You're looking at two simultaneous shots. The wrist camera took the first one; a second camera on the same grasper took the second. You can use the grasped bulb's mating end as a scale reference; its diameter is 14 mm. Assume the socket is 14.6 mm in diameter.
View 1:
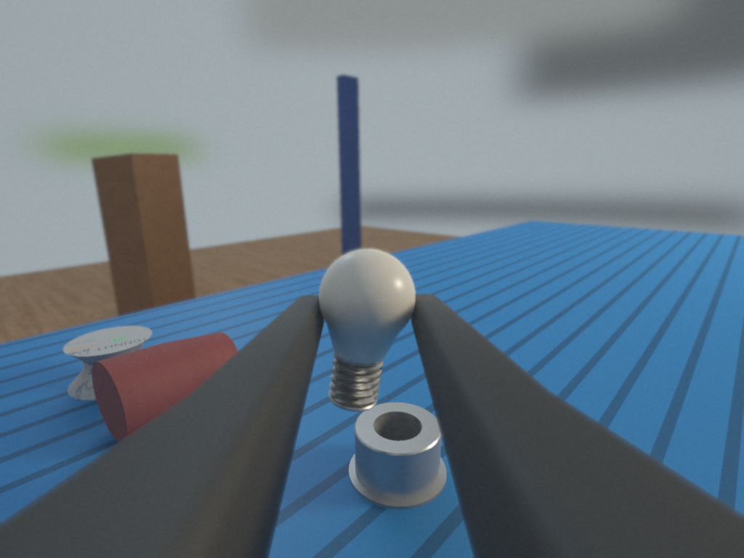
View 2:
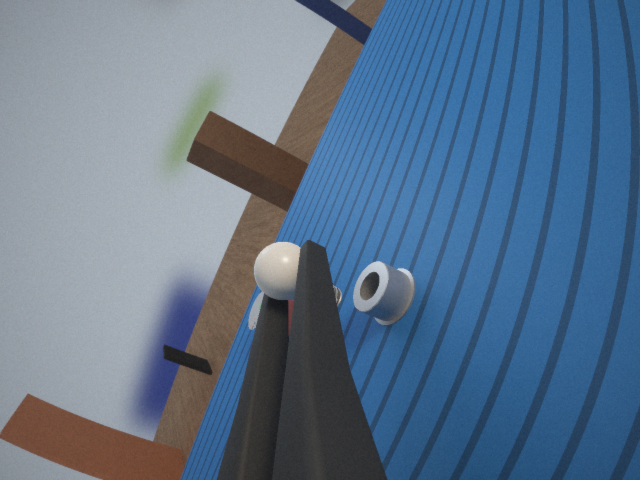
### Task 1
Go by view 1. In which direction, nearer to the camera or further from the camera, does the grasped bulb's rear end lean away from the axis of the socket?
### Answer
further

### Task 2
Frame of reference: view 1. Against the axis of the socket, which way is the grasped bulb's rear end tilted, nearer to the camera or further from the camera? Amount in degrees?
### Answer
further, 3°
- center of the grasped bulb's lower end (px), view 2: (332, 301)
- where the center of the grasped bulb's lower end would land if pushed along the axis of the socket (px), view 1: (353, 439)

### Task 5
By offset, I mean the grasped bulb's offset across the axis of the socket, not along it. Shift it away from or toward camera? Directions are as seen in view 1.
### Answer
Away

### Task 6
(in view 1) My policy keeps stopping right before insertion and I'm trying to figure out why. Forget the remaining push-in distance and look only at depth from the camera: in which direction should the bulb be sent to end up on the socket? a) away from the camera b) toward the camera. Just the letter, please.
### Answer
a
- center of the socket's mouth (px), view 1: (397, 425)
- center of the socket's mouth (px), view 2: (369, 285)
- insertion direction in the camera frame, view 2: [0.83, 0.41, 0.39]
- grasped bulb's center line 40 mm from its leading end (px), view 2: (264, 258)

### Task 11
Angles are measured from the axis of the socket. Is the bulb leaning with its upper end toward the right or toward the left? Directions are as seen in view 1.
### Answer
Its upper end is leaning toward the right.

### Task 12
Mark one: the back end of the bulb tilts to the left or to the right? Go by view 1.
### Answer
right
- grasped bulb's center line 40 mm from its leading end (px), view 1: (372, 258)
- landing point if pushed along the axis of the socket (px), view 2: (353, 310)
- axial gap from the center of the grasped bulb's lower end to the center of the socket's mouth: 13 mm
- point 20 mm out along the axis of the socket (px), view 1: (397, 364)
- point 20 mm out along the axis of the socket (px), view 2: (335, 270)
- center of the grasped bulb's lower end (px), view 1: (352, 399)

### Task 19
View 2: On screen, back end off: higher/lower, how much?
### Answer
Higher, 8°
